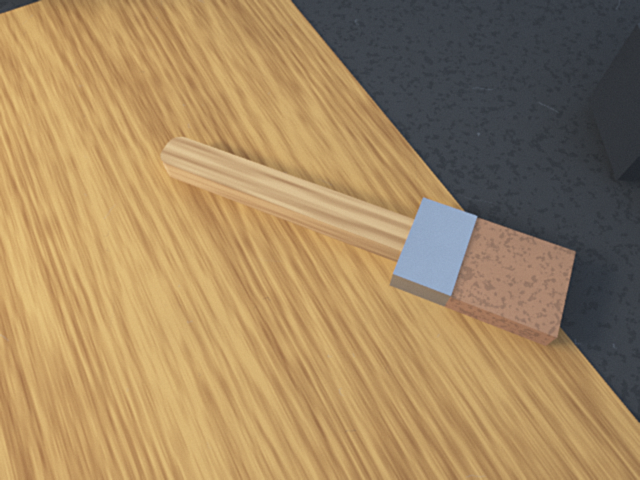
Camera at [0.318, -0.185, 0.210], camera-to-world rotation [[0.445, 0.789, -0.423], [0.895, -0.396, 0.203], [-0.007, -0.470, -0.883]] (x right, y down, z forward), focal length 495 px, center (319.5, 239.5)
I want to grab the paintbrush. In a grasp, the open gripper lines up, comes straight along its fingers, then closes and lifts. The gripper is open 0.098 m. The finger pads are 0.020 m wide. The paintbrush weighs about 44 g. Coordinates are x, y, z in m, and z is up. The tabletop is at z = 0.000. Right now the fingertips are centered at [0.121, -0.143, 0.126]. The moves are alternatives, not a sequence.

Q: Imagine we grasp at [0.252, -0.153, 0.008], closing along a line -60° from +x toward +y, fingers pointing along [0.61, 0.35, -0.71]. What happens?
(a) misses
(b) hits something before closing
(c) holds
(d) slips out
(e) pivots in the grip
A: b

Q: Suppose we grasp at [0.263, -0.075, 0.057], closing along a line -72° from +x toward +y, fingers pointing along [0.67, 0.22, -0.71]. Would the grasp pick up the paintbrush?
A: No

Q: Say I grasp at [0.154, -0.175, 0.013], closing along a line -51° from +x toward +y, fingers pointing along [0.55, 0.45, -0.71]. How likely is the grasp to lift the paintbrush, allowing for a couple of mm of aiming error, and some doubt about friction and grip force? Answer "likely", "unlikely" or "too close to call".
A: likely

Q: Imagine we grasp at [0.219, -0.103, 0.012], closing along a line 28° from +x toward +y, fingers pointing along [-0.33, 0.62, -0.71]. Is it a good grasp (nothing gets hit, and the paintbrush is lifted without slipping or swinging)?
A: No.

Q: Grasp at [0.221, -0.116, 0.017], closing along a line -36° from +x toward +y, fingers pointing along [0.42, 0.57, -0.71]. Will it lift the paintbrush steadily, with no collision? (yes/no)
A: yes

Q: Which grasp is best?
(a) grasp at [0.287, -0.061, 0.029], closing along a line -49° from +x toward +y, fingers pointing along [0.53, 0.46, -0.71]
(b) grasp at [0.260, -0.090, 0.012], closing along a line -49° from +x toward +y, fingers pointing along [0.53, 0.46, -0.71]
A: (b)

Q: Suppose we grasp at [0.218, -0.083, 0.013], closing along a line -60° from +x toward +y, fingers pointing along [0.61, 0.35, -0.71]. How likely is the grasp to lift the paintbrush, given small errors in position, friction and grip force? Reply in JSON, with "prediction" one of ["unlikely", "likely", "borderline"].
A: {"prediction": "likely"}

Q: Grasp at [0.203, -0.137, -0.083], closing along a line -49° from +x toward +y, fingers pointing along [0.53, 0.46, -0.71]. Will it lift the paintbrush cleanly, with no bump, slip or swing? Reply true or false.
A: false
